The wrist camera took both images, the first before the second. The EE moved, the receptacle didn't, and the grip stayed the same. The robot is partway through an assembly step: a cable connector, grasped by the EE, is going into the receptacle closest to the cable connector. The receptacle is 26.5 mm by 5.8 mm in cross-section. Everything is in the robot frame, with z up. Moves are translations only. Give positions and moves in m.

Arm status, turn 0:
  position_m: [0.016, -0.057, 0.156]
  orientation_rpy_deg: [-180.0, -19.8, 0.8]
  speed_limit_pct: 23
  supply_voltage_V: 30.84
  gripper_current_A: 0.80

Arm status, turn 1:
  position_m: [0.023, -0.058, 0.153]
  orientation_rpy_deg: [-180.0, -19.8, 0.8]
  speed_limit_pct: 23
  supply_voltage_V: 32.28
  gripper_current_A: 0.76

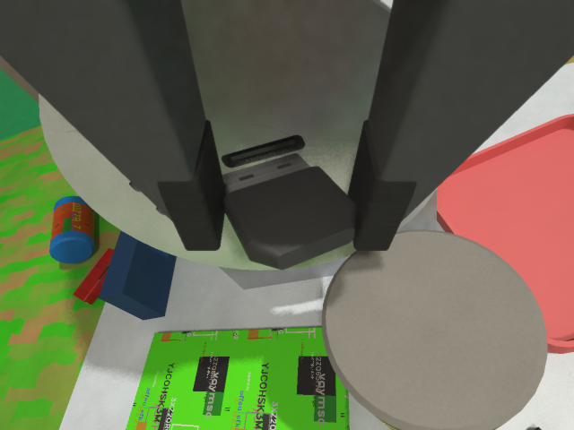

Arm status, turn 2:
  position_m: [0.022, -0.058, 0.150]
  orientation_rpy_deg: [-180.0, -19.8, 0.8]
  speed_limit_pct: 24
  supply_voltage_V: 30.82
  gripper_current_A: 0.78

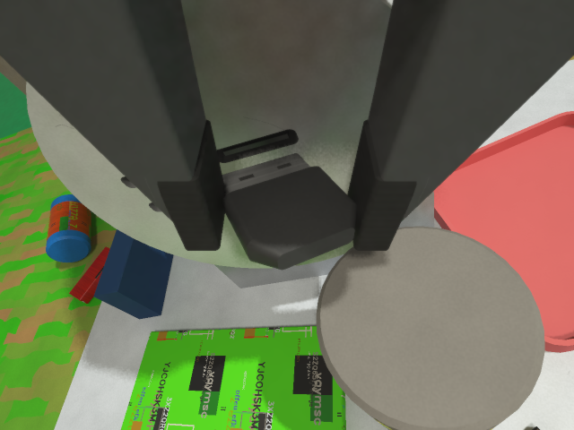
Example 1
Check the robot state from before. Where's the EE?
[0.022, -0.058, 0.150]

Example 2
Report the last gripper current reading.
0.78 A
